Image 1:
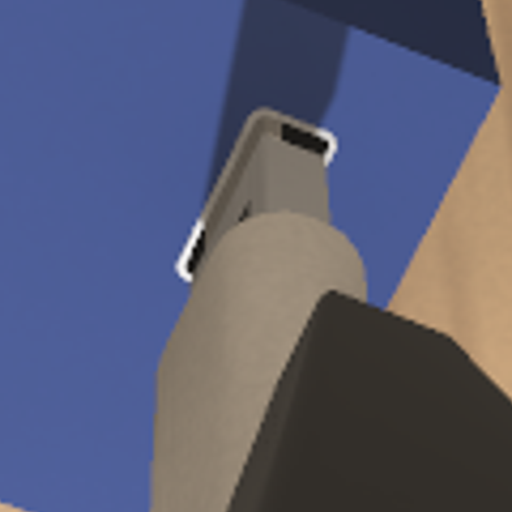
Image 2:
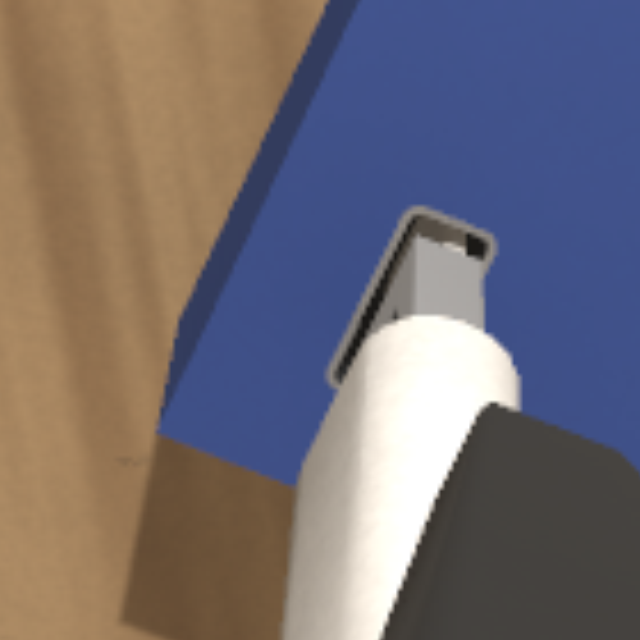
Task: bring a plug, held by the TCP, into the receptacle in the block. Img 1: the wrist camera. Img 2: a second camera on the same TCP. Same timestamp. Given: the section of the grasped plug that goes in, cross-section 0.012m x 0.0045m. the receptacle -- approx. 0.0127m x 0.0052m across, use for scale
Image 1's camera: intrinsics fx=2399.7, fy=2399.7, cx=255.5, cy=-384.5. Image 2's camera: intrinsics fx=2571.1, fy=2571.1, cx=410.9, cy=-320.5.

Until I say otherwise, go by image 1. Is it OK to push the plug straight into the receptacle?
Yes. It's lined up and straight, so slide it straight in.
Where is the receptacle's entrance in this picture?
[256, 206]
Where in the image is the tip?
[257, 219]
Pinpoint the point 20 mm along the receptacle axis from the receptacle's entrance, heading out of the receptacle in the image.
[261, 386]
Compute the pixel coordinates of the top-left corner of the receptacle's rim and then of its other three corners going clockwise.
[259, 112], [332, 140], [253, 297], [181, 270]
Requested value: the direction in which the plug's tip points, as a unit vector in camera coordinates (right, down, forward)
[-0.01, -0.29, 0.96]
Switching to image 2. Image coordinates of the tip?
[409, 327]
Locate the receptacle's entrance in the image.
[410, 311]
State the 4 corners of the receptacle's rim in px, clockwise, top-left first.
[414, 210], [492, 241], [407, 410], [331, 379]
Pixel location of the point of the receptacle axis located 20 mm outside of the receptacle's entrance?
[405, 499]
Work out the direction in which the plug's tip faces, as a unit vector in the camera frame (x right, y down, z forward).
[0.01, -0.27, 0.96]
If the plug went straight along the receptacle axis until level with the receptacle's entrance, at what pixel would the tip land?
[410, 312]
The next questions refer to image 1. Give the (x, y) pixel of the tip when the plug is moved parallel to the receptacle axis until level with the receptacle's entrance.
[256, 205]
